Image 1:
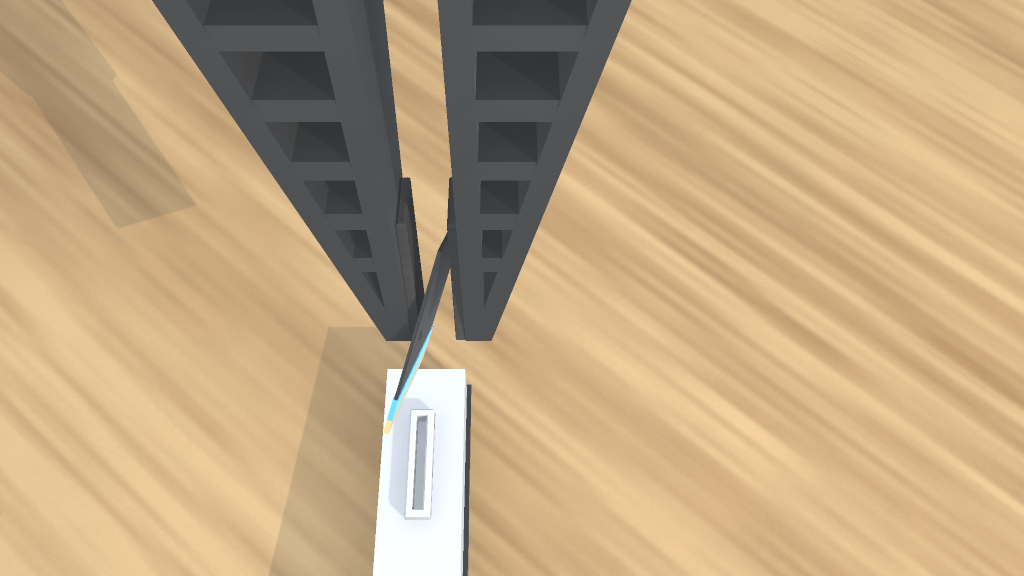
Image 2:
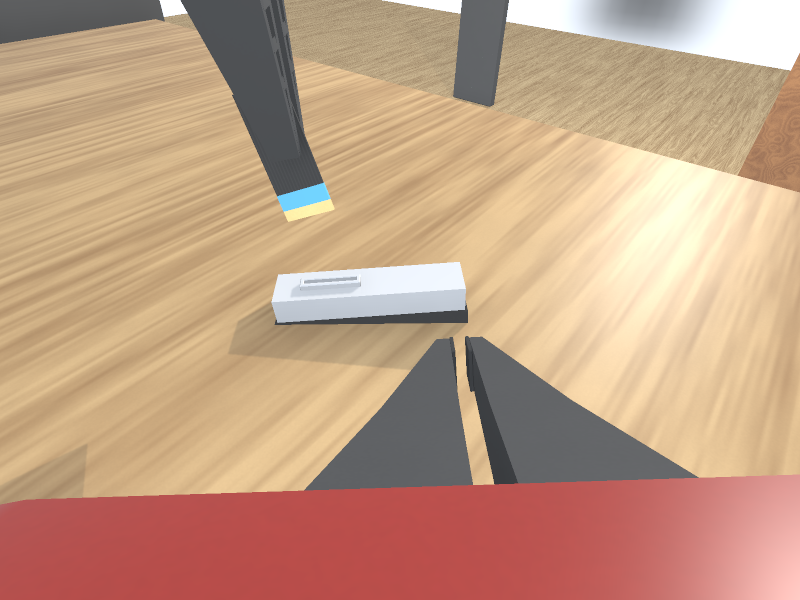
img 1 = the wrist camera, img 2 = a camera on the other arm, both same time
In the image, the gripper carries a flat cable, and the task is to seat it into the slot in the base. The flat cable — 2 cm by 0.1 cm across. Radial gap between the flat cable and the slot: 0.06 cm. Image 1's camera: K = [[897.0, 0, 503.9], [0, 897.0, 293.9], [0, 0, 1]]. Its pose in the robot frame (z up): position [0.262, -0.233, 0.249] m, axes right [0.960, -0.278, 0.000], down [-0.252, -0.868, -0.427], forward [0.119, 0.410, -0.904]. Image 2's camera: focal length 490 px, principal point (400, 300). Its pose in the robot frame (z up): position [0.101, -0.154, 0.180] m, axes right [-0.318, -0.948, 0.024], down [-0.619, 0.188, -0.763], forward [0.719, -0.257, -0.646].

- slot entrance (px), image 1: (419, 460)
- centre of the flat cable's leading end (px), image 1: (403, 394)
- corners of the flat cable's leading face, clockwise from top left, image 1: (418, 357), (422, 359), (388, 434), (383, 432)
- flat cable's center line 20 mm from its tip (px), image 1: (425, 324)
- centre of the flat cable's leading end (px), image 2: (311, 215)
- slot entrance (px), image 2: (330, 279)
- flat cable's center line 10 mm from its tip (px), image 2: (299, 189)
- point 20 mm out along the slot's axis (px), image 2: (322, 238)
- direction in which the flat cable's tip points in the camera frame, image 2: [0.32, 0.86, 0.40]
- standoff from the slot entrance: 30.4 mm
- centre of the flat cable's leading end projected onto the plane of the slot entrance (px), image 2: (324, 281)
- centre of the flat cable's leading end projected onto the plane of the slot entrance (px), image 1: (417, 450)

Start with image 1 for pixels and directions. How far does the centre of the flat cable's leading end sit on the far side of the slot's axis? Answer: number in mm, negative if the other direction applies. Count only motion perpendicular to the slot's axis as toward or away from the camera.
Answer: 2.5

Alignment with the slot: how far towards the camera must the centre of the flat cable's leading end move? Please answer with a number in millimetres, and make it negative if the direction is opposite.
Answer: 2.5

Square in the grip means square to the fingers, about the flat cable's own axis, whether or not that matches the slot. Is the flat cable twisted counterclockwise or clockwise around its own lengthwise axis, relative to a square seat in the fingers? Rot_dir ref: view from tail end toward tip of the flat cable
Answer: clockwise

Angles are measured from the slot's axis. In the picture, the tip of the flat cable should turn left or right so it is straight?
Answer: right

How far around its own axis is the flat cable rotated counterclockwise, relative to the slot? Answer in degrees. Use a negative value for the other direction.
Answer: -17

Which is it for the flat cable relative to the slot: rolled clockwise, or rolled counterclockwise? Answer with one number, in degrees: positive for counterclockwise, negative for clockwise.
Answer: -17

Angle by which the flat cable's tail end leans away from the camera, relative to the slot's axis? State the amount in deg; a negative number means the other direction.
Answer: 11

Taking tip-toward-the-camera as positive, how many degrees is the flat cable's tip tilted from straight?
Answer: 11 degrees
